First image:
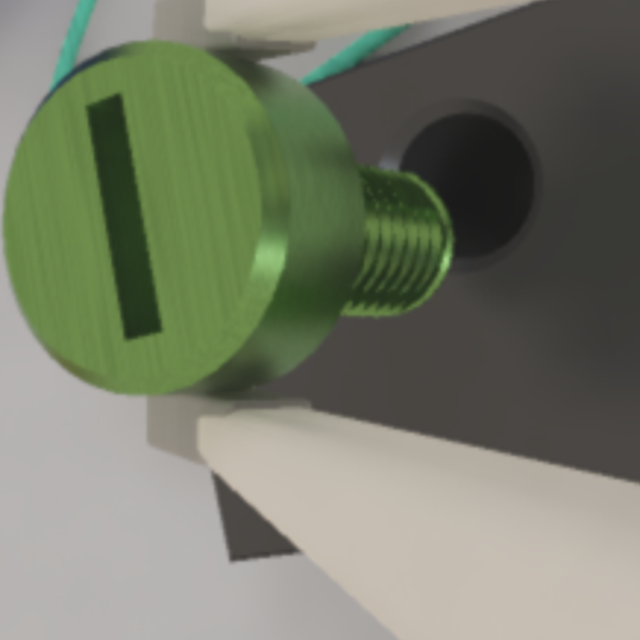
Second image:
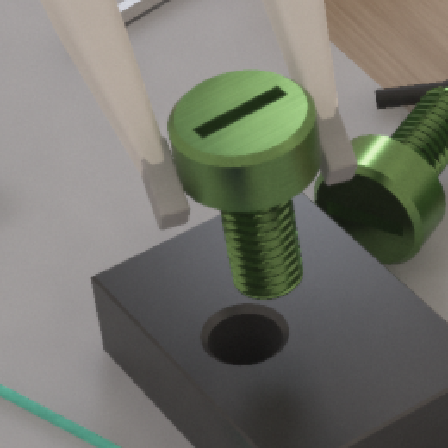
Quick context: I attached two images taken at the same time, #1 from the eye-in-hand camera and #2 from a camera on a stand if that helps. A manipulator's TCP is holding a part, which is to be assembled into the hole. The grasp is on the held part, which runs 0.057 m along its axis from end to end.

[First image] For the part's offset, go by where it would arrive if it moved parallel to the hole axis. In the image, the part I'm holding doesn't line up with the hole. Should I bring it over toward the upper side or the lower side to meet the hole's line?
upper
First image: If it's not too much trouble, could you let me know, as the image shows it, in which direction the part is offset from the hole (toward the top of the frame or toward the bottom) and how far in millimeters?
Toward the bottom of the frame, 8.3 mm
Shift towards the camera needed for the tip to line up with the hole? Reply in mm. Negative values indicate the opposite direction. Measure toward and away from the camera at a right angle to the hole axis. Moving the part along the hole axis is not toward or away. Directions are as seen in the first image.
0.3
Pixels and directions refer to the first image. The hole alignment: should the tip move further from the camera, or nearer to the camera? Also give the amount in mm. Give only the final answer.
Nearer, 0.3 mm
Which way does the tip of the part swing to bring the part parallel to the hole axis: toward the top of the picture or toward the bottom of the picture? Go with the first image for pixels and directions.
Up
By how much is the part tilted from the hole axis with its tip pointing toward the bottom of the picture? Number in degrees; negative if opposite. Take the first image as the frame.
3
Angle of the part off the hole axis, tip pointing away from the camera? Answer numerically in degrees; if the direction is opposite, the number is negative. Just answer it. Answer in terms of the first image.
0
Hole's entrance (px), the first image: [456, 185]
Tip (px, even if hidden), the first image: [387, 243]
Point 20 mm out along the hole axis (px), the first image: [387, 181]
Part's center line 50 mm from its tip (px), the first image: [164, 219]
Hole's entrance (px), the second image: [244, 334]
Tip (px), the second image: [268, 276]
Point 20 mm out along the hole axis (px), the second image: [238, 281]
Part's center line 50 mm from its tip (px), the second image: [244, 134]
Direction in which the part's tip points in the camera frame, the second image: [0.09, 0.67, 0.73]
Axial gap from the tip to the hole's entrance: 19.0 mm
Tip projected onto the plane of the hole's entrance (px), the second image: [273, 327]
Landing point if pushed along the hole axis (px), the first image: [452, 243]
